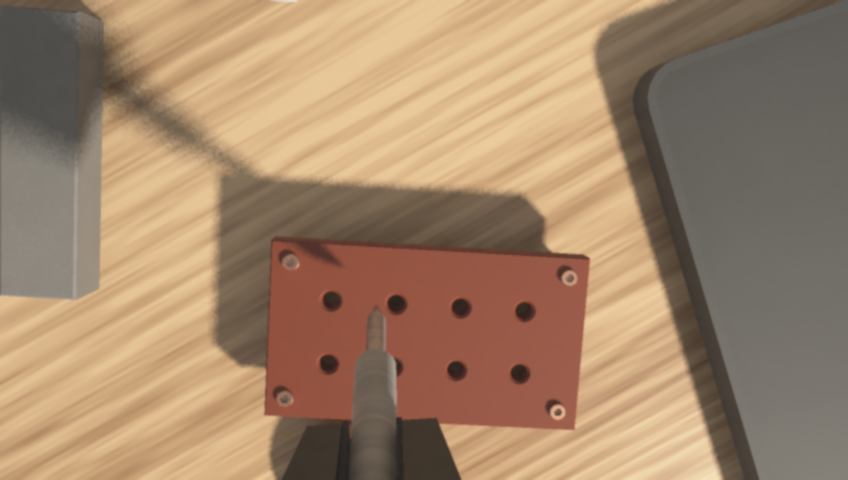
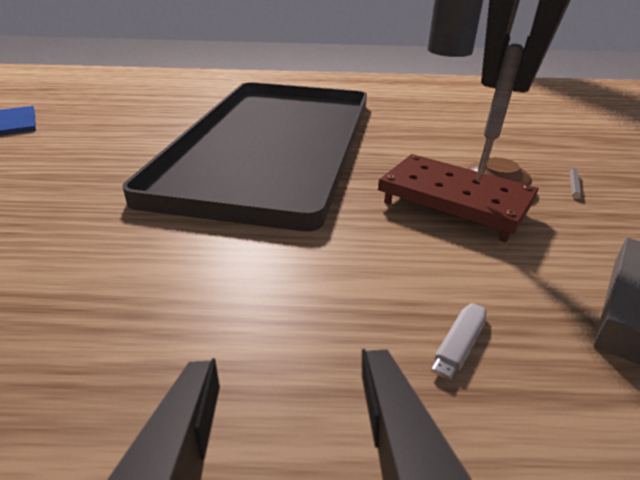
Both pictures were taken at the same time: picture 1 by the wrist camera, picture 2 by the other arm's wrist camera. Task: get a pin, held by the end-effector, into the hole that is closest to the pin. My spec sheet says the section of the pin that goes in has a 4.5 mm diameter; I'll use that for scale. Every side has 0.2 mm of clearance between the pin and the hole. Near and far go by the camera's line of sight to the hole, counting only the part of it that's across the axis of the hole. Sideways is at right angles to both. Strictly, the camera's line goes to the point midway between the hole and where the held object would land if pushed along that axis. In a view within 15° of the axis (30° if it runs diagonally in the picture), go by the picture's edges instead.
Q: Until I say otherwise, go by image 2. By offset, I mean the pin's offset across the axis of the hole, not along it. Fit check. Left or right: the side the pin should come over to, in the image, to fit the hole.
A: Left
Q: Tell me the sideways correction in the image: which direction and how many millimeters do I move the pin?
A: Left, 4.6 mm
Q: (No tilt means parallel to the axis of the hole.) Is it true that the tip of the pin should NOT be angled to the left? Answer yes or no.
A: yes
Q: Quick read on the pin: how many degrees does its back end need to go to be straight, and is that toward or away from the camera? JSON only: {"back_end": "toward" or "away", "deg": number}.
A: {"back_end": "toward", "deg": 18}
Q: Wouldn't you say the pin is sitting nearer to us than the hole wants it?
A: Yes
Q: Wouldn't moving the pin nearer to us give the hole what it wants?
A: No
